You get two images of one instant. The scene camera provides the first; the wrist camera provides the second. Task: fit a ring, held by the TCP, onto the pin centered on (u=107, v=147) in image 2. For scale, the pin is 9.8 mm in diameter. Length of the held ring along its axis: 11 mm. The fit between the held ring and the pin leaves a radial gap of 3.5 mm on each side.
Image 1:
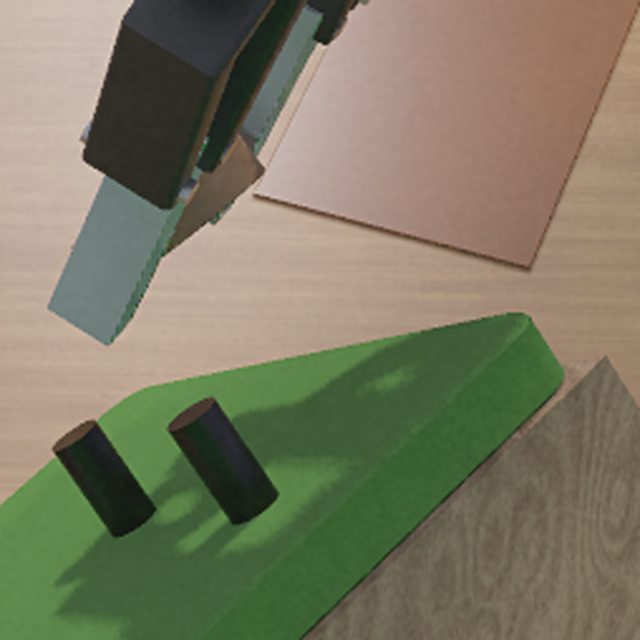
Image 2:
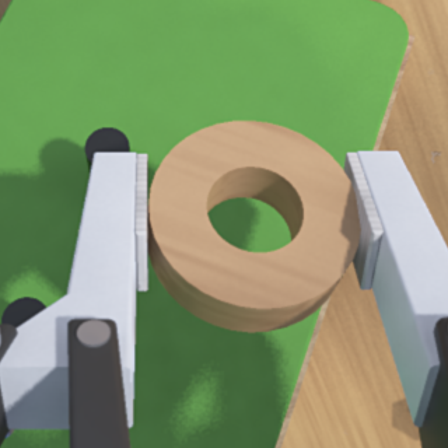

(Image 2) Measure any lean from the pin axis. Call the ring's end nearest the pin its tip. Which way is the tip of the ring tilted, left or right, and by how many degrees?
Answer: Left, 3 degrees

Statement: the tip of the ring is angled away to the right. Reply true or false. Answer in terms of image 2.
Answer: false

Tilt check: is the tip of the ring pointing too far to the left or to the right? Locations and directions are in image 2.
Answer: left

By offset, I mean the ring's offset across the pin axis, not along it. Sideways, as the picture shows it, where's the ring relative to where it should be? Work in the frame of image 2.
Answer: Too far right

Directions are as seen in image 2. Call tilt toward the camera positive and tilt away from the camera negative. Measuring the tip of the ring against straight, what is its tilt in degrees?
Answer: +8°

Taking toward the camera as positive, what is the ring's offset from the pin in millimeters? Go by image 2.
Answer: 26.0 mm

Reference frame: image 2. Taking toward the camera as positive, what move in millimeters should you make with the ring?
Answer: -26.0 mm
